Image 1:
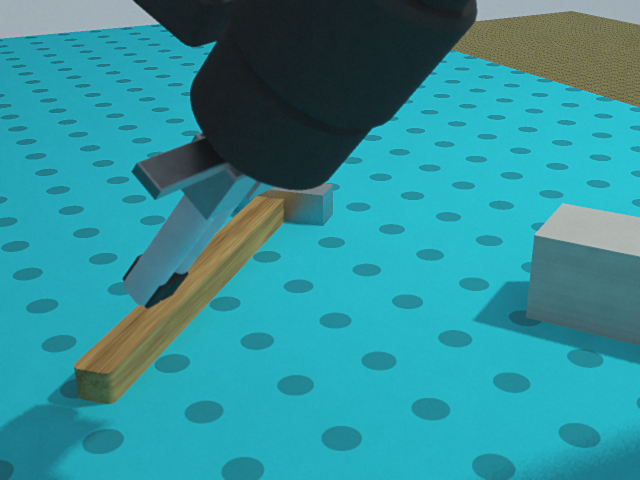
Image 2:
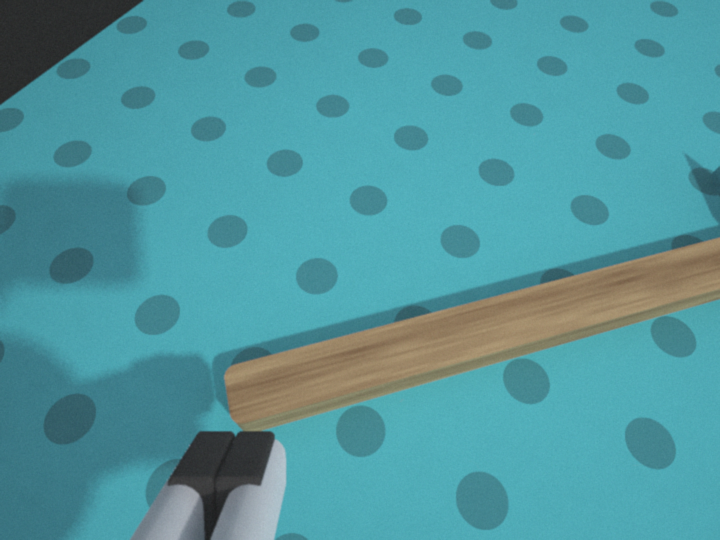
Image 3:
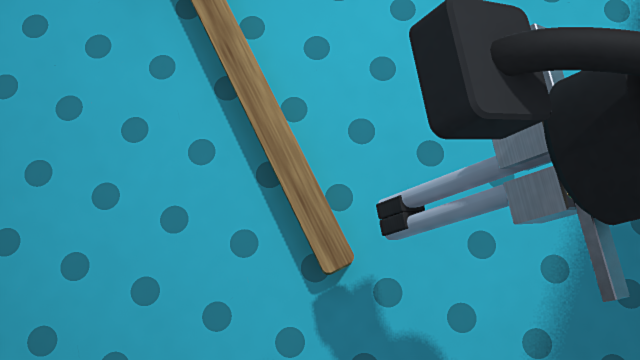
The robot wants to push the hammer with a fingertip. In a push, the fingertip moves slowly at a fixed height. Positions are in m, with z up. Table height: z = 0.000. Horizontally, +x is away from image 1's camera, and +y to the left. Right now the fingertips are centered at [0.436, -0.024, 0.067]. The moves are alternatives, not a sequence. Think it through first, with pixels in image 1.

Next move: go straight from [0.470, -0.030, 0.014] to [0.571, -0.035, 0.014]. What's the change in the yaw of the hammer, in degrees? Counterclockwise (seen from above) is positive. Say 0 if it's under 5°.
Center of mass: [270, 209]
Path: [178, 345] to [209, 263]
Looking along the push, its line passes 0.030 m left of the center of mass.
Pushing on the left turns it clockwise.
Answer: -8

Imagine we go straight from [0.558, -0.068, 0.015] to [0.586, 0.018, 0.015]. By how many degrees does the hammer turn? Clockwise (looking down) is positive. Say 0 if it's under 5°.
Center of mass: [270, 209]
Path: [260, 270] to [132, 252]
Looking along the push, its line passes 0.105 m left of the center of mass.
Pushing on the left turns it clockwise.
Answer: 31

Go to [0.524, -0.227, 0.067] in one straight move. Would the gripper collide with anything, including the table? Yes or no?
Path of the gripper's tip: [147, 286] to [531, 212]
Height above the table: 0.067 m to 0.067 m
Nothing is in the way.
Answer: No

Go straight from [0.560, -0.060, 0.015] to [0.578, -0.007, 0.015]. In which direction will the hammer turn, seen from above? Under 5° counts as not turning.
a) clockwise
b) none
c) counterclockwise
Center of mass: [270, 209]
Path: [247, 269] to [168, 258]
Looking along the push, its line passes 0.105 m left of the center of mass.
Pushing on the left turns it clockwise.
Answer: a

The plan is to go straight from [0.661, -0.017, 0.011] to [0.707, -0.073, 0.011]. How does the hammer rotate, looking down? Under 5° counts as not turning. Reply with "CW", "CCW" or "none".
Center of mass: [270, 209]
Path: [200, 215] to [278, 192]
Looking along the push, its line passes 0.027 m left of the center of mass.
Pushing on the left turns it clockwise.
Answer: CW

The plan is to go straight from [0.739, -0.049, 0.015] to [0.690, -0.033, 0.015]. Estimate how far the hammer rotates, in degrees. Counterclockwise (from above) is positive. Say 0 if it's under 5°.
Center of mass: [270, 209]
Path: [251, 174] to [225, 196]
Looking along the push, its line passes 0.041 m right of the center of mass.
Pushing on the right turns it counterclockwise.
Answer: 29
